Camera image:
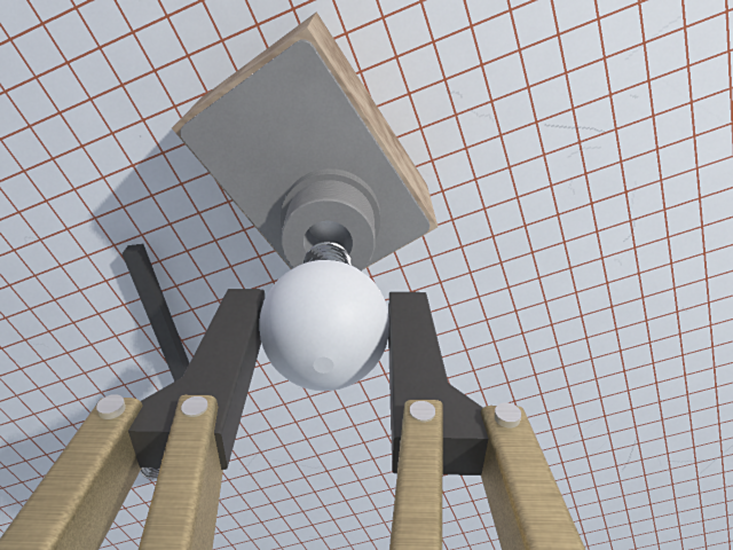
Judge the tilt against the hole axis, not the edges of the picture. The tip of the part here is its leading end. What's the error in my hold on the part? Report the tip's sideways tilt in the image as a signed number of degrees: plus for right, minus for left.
-2°
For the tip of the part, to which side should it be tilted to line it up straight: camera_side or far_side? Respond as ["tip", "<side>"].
["tip", "camera_side"]
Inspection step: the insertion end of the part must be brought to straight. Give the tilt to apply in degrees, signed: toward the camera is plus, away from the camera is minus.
3°
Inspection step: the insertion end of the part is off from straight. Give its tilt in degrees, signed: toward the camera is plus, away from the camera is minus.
-3°
